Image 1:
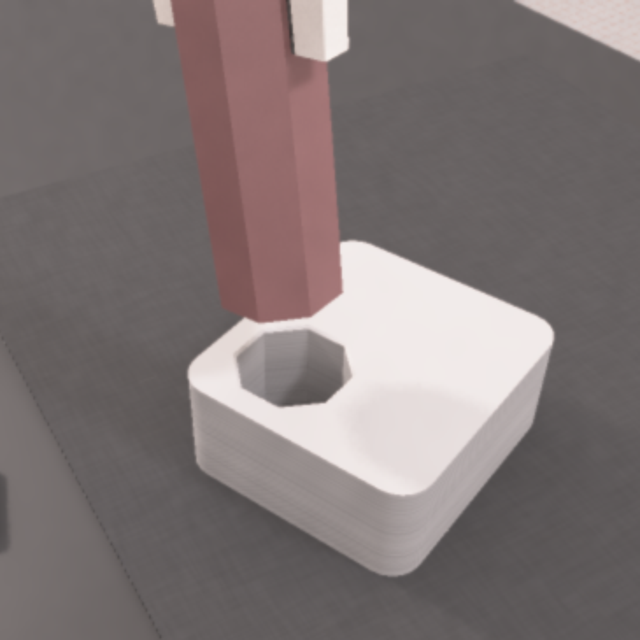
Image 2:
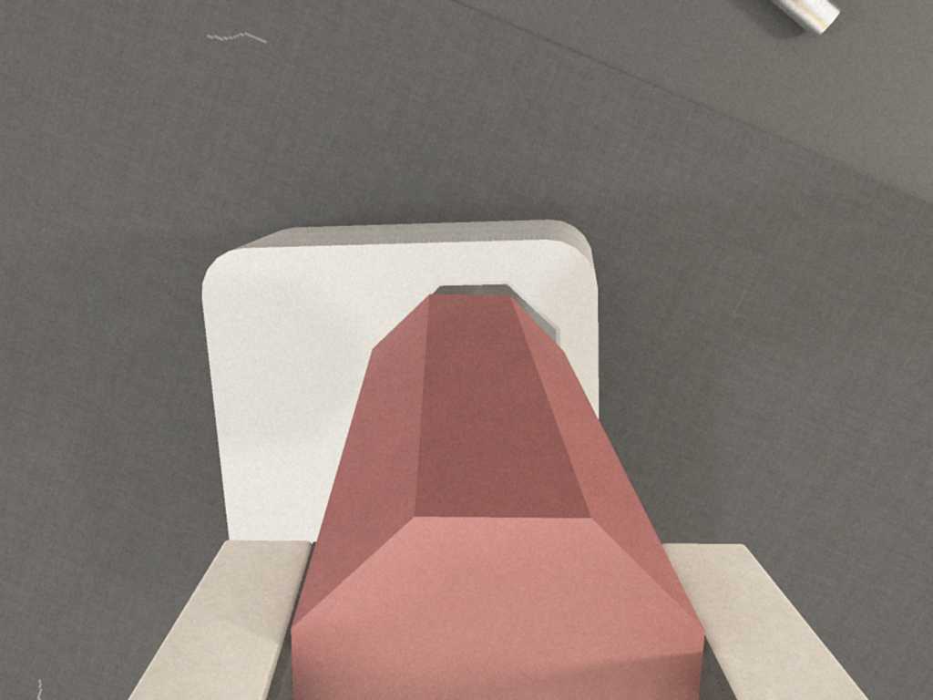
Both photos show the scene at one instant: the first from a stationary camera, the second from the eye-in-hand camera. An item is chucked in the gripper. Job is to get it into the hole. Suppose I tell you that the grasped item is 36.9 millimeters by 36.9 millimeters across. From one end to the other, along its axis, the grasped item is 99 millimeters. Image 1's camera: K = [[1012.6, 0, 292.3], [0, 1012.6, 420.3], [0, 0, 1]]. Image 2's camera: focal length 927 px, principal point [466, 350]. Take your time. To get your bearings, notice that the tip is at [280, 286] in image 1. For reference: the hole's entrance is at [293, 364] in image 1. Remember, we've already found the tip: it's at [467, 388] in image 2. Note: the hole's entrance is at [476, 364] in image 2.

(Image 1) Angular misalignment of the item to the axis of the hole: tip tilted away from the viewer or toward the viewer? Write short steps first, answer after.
If it were straight, the item would be seen about 52° from end-on
It's seen about 57° from end-on
Its rear end leans 57 - 52 = 5° away from the viewer, so its tip points toward the viewer
=> toward

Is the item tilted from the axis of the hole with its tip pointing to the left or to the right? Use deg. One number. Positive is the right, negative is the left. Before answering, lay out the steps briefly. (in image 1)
Tip at [280, 286]
50 mm back along its center line: [262, 133]
If it were straight, that would be at [280, 140]
The difference has a component of 18.0 px to the left
At about 3.66 px/mm, that's 18.0 / 3.66 = 4.9 mm
Its rear end leans asin(4.9 / 50) = 6° that way, so its tip points to the right
=> +6

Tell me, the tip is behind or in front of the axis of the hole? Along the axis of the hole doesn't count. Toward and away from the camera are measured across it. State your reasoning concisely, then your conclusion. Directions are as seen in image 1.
Image 1: tip at [280, 286], hole at [293, 364]
Image 2: tip at [467, 388], hole at [476, 364]
Let g be the gap along the axis, d the offset away from image 1's camera, and s the offset to the right in image 1
s ≈ -4.3 mm
In image 1 it looks 23.8 mm out along the axis: 0.74 g + 0.68 d + 0.01 s = 23.8
In image 2 it looks 0.0 mm across the axis (right is positive): 0.85 d - 0.52 s = 0.0
Solving: g = 34.6 mm, d = -2.6 mm
=> in front
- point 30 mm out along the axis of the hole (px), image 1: [294, 293]
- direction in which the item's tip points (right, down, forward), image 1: [0.09, 0.75, 0.65]
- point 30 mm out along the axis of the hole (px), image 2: [461, 403]
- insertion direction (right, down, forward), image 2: [0.11, -0.24, 0.96]
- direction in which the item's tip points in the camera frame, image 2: [-0.03, -0.25, 0.97]
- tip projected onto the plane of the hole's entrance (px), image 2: [483, 345]
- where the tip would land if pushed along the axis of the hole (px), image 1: [281, 369]
